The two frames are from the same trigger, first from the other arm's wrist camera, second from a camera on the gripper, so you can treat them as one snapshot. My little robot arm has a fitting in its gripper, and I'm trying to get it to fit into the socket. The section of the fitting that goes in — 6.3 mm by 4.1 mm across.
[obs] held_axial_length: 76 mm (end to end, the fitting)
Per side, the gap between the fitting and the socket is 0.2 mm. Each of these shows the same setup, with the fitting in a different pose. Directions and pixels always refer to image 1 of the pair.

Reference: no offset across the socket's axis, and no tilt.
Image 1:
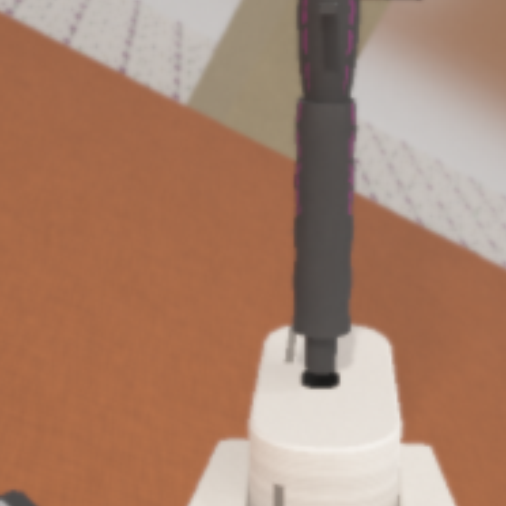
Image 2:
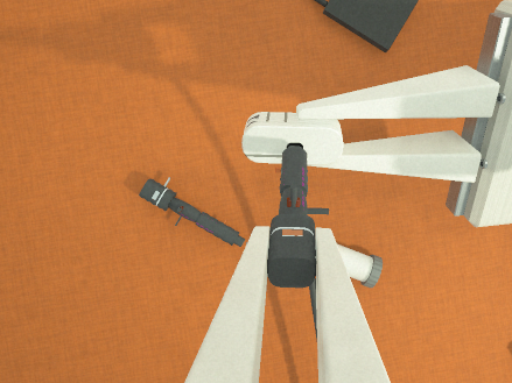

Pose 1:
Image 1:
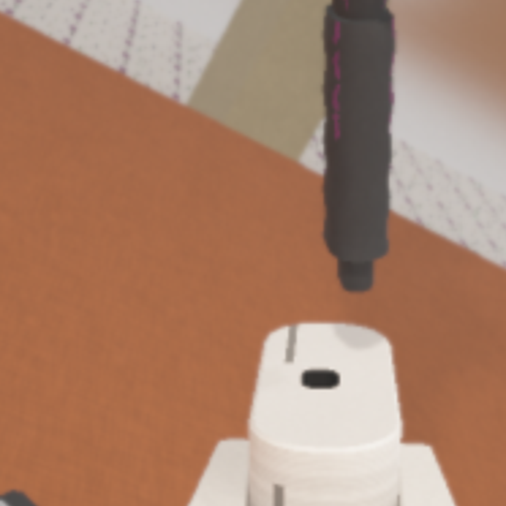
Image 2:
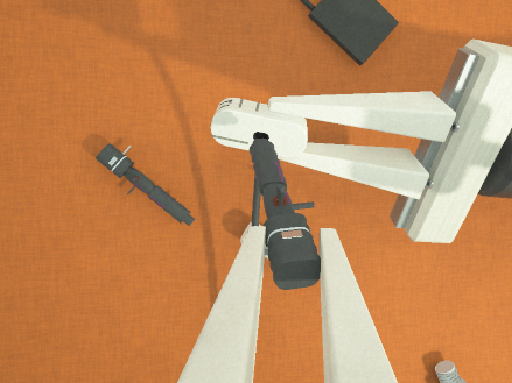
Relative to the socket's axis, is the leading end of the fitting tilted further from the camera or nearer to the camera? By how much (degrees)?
further, 13 degrees

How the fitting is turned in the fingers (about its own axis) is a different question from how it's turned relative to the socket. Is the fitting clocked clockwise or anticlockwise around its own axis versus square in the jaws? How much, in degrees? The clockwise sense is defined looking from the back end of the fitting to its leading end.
0 degrees

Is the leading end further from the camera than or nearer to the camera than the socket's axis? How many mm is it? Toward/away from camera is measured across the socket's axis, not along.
further, 0.2 mm

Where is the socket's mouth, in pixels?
(320, 378)

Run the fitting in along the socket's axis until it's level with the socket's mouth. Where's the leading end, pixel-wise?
(351, 379)
